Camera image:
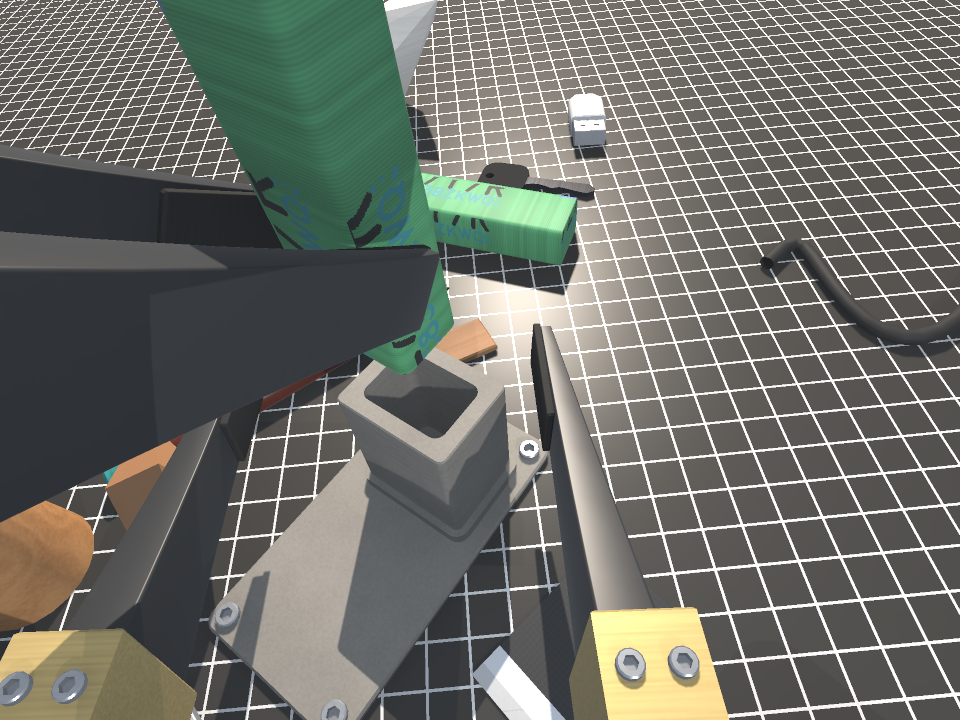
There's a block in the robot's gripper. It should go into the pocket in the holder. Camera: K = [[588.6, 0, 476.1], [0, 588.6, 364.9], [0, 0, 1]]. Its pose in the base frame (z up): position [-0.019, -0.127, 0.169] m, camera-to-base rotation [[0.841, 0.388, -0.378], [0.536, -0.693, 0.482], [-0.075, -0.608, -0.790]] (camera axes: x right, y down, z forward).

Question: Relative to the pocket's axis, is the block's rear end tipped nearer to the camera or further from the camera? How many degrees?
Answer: Nearer, 2°

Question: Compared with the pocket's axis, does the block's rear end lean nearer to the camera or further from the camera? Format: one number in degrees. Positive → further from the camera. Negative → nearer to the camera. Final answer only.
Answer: -2

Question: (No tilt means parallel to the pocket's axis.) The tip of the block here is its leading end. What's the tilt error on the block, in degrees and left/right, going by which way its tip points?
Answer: 3° right

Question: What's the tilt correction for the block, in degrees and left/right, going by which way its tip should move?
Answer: 3° left

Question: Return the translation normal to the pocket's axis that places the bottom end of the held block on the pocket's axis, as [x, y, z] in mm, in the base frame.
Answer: [1.4, 2.7, 0.0]

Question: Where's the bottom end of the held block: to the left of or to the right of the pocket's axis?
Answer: Left

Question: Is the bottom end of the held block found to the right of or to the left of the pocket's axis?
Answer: Left

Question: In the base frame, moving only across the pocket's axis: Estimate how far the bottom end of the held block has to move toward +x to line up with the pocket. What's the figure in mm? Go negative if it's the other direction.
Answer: 1.4

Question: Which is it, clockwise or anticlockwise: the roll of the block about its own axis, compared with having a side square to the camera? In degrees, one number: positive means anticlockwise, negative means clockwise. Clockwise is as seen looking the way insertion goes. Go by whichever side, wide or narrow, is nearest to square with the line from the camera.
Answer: 33

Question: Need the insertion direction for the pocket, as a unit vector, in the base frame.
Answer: [0.00, 0.00, -1.00]

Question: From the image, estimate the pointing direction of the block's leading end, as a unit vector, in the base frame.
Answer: [0.01, 0.05, -1.00]
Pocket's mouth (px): [420, 392]
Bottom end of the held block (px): [388, 324]
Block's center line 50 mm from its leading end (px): [310, 111]
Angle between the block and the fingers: 52°
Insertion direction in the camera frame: [0.07, 0.61, 0.79]
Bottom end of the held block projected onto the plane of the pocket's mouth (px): [409, 397]
